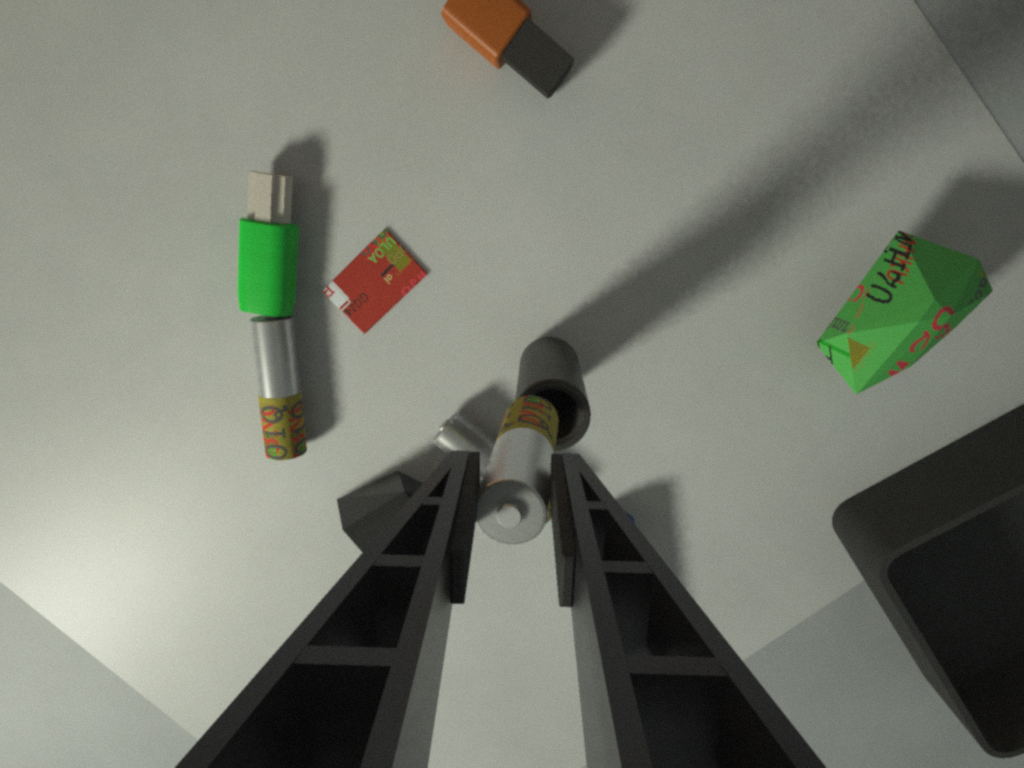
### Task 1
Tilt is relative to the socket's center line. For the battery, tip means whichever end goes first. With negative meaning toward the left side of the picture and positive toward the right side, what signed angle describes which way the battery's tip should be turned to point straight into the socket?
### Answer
-4.1°
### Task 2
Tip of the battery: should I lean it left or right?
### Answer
Left.
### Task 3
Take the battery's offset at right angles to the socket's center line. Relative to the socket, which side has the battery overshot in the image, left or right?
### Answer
Left
